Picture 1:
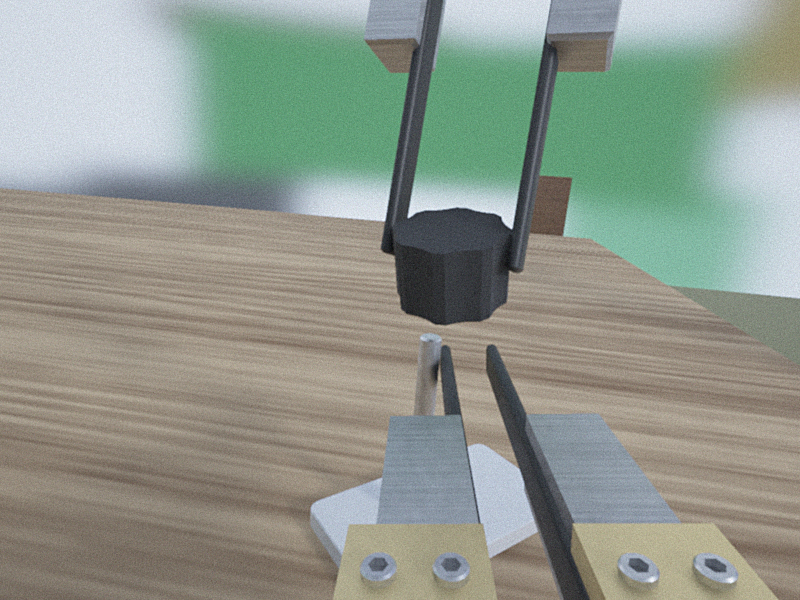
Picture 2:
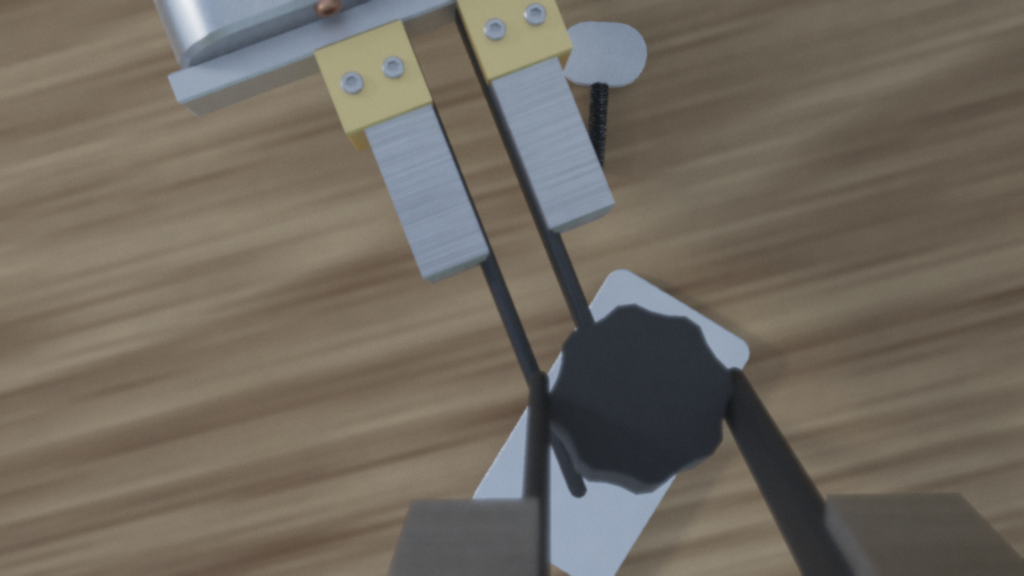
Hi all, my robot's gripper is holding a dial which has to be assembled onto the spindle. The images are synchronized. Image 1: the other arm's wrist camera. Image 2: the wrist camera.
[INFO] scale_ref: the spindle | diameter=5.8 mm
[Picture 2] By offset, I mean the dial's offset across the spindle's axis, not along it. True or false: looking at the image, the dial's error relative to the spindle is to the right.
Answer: False
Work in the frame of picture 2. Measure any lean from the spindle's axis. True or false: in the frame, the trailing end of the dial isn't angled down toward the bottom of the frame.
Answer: True
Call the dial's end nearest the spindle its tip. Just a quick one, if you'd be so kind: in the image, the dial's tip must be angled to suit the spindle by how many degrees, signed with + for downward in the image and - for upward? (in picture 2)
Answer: -17.0°
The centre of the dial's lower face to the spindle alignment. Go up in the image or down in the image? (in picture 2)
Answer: down
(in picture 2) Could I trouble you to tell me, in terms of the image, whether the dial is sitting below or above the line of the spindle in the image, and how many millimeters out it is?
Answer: Above, 3.4 mm
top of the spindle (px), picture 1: (430, 336)
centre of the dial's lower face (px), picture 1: (451, 295)
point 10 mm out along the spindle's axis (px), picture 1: (434, 300)
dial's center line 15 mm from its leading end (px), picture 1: (450, 239)
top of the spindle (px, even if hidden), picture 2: (654, 421)
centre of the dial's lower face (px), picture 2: (630, 411)
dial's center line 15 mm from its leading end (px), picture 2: (639, 395)
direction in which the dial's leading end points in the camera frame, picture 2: [0.04, 0.30, 0.95]
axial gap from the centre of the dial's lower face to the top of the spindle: 12.9 mm
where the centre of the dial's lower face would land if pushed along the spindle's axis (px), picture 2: (624, 402)
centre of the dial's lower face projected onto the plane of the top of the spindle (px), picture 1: (446, 344)
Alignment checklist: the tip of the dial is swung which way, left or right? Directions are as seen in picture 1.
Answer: right
